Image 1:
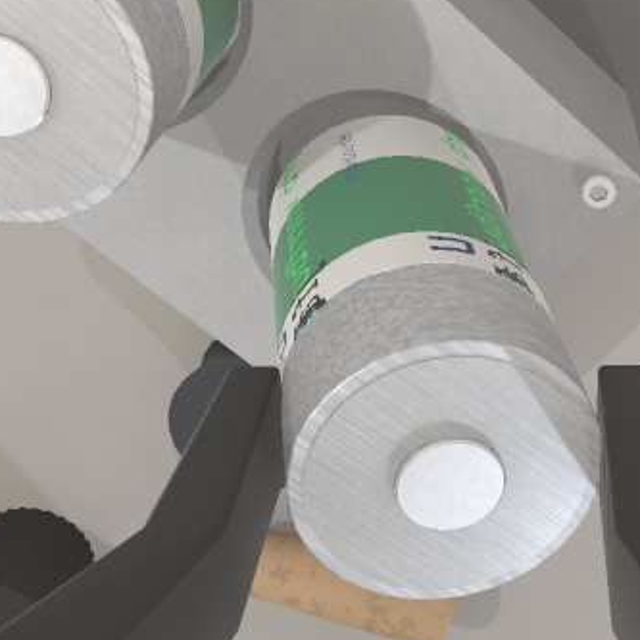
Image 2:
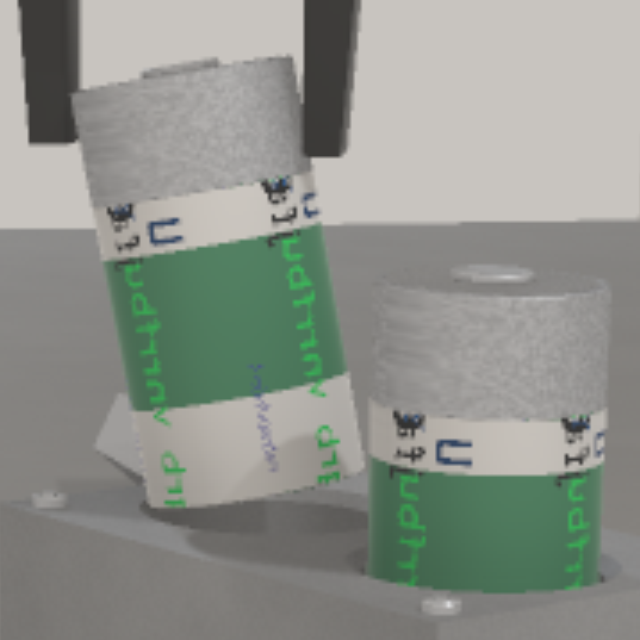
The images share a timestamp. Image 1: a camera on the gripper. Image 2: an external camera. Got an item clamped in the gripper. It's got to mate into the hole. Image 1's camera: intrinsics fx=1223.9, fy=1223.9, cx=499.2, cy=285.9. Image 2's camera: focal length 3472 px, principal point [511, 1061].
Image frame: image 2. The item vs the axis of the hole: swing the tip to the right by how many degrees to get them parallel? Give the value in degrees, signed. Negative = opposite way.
-11
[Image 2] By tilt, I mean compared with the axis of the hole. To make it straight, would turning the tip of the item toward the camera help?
No
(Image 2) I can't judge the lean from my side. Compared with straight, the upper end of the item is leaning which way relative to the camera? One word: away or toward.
away
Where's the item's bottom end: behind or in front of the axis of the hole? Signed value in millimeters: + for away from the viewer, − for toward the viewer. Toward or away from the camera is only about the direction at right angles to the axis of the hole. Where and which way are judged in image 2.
-0.7
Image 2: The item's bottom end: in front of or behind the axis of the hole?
in front
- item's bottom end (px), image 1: [384, 221]
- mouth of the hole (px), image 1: [375, 218]
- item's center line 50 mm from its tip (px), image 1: [433, 418]
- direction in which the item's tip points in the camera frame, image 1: [-0.19, -0.48, 0.86]
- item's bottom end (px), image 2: [257, 488]
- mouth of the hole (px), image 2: [269, 509]
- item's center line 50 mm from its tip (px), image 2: [195, 150]
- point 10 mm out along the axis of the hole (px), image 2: [270, 443]
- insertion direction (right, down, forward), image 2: [-0.03, 0.94, 0.34]
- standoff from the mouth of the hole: 3.3 mm
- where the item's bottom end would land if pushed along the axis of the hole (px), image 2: [257, 509]
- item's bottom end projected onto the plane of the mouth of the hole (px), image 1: [386, 212]
